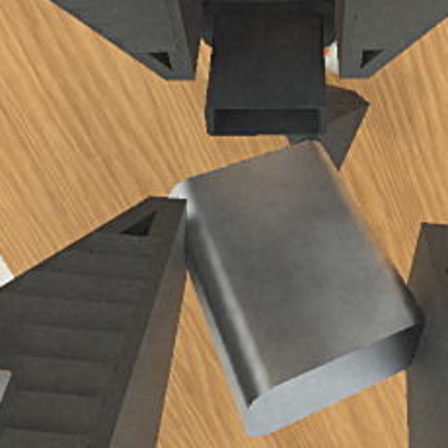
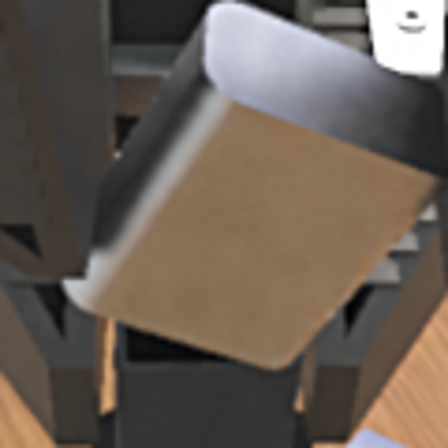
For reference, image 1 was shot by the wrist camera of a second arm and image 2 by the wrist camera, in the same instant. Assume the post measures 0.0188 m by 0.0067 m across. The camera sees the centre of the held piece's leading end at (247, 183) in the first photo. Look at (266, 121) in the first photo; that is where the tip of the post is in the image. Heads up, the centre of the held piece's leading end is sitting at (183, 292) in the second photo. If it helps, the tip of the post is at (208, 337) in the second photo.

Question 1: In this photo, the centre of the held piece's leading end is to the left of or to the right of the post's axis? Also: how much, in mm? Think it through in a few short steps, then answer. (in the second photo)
Leading end at (183, 292), post at (208, 337)
Gap along the axis ≈ 10.0 mm
Pushed straight on, it lands at (182, 353)
Its miss has a component of 25.5 px left
Scale that way ≈ 10.09 px/mm
Offset = 25.5 / 10.09 = 2.5 mm
Answer: 2.5 mm left

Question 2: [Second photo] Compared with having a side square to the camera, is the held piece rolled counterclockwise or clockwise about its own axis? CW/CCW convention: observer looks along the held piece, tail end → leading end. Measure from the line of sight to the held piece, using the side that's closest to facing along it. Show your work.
Across its leading end, its midline runs from (65, 254) to (294, 329)
Square to the camera, that would run from (83, 216) to (283, 369)
So it's rolled about 25° counterclockwise
Answer: counterclockwise

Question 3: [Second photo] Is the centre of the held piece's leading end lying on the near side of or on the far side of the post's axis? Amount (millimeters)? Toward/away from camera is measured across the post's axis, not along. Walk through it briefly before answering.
The second photo: leading end at (183, 292), post at (208, 337)
The first photo: leading end at (247, 183), post at (266, 121)
Let g be the gap along the axis, d the offset away from the second photo's camera, and s the offset to the right in the second photo
s ≈ -2.5 mm
In the second photo it looks 4.1 mm out along the axis: 0.57 g + 0.82 d + 0.01 s = 4.1
In the first photo it looks 8.8 mm out along the axis: 0.76 g - 0.65 d - 0.01 s = 8.8
Solving: g = 9.9 mm, d = -1.9 mm
Answer: 1.9 mm to the near side

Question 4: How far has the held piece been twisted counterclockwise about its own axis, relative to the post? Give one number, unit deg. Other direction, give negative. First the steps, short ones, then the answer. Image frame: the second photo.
Across its leading end, its midline runs from (65, 254) to (294, 329)
Matched to the post, that would run from (64, 261) to (294, 322)
So it's rolled about 4° clockwise
Answer: -4

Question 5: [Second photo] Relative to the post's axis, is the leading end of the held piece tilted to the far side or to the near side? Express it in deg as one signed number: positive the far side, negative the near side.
-1

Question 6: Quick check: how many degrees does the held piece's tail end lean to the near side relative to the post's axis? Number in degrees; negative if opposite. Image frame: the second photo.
-1

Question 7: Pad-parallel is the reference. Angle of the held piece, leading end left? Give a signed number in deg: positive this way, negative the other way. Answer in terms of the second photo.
28

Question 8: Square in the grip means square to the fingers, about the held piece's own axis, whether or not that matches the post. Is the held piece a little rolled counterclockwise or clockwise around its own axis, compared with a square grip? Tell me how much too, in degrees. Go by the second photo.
1 degree counterclockwise

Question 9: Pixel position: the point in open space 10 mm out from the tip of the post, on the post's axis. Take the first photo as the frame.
(264, 175)

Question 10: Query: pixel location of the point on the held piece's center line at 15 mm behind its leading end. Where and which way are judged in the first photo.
(289, 271)

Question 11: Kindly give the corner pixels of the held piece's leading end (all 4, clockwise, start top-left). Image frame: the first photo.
(166, 183), (323, 133), (317, 183), (170, 233)

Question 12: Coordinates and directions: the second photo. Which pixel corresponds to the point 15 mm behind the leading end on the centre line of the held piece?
(255, 197)

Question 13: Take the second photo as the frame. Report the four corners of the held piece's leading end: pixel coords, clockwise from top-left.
(73, 207), (294, 282), (294, 378), (57, 304)

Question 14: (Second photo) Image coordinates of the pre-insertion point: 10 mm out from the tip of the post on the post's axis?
(210, 277)

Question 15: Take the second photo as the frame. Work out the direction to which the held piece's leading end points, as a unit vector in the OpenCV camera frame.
[-0.47, 0.63, 0.62]

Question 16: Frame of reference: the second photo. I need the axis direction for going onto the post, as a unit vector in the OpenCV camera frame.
[-0.07, 0.69, 0.72]

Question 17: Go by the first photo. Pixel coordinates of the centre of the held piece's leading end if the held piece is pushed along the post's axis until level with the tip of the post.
(250, 129)
